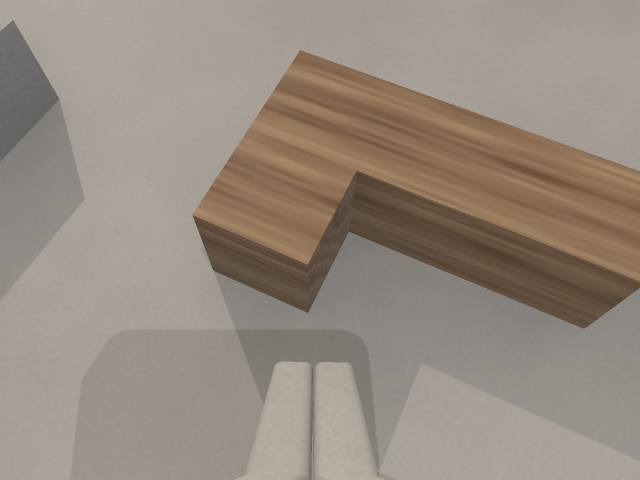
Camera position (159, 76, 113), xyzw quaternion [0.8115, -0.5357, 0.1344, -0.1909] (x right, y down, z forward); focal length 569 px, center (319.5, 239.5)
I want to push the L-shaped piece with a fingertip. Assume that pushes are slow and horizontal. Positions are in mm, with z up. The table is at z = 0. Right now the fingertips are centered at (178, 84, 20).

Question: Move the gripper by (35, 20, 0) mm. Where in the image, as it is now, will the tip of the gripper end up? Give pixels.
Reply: (287, 184)

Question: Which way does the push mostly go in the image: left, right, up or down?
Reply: up

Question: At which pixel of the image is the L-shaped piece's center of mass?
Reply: (407, 196)

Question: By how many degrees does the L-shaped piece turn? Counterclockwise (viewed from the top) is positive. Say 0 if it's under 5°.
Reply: -26

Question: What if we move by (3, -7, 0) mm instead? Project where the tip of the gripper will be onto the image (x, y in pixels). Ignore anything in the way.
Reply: (363, 390)

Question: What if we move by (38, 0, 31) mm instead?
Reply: (419, 96)
